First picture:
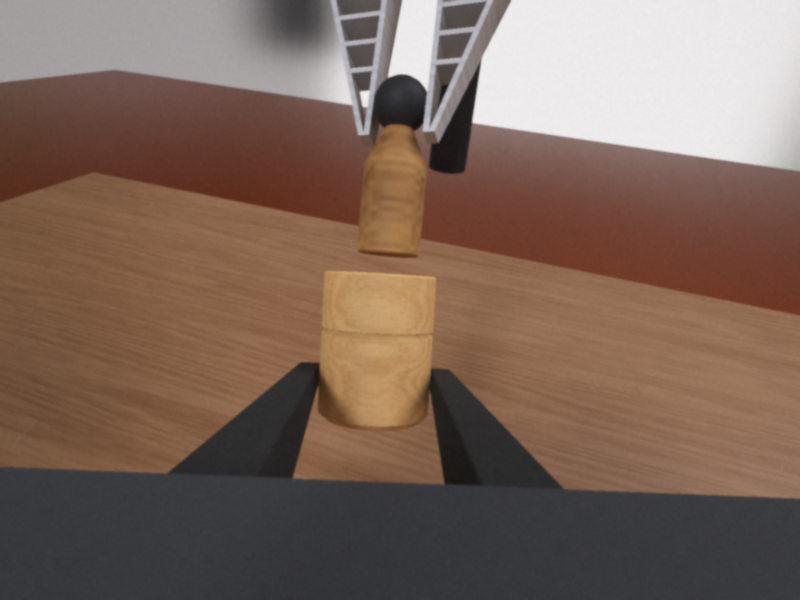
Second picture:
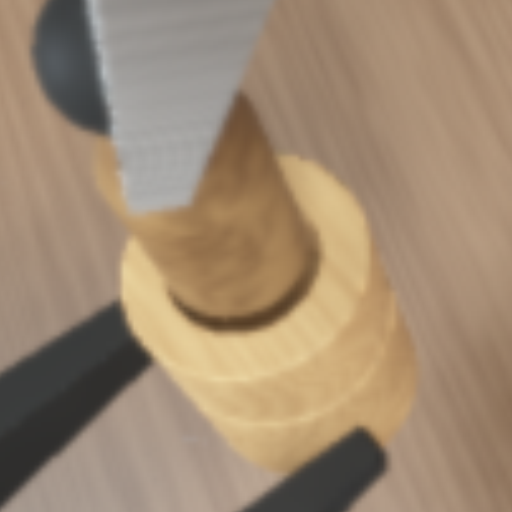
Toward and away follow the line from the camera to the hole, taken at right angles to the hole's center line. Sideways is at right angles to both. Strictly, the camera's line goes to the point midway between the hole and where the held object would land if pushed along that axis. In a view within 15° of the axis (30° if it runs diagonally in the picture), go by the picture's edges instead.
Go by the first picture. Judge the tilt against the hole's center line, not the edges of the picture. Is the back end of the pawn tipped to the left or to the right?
right

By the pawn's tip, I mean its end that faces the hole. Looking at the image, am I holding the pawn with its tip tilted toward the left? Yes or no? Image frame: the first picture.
Yes

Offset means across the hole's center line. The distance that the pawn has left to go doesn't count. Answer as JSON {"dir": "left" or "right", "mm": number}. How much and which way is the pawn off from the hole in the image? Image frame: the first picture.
{"dir": "right", "mm": 1.7}

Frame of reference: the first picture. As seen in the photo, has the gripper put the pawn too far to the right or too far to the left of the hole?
It has put it too far to the right.

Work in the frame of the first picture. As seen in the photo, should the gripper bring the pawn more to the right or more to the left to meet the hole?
It should bring it more to the left.
